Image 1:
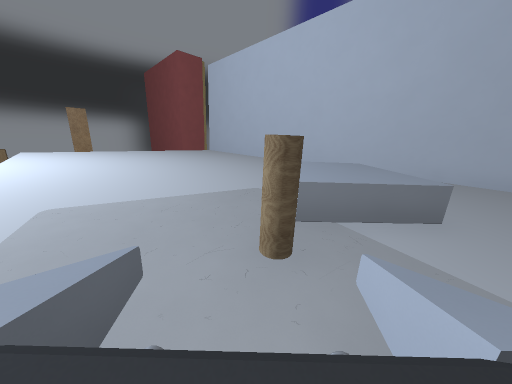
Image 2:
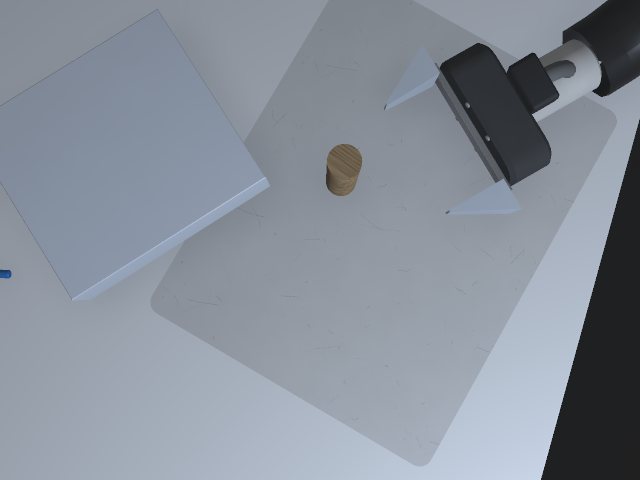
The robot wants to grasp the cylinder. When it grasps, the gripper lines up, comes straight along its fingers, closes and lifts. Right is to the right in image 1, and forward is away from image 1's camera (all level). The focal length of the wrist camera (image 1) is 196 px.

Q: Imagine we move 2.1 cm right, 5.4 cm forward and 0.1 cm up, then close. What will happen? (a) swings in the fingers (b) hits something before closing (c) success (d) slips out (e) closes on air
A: d
